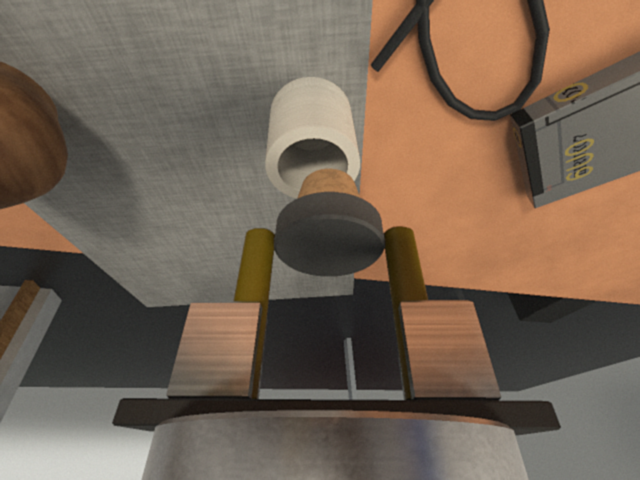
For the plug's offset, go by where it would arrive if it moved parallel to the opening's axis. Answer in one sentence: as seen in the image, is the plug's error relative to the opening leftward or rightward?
Its error is rightward.

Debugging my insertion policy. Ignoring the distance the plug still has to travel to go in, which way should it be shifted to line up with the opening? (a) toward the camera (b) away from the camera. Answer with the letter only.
a

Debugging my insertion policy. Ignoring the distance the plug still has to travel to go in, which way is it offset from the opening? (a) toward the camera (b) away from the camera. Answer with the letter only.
b

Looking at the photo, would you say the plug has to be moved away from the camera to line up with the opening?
No

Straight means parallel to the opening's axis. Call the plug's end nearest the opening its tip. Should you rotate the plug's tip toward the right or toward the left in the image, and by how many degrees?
Toward the left, 3°
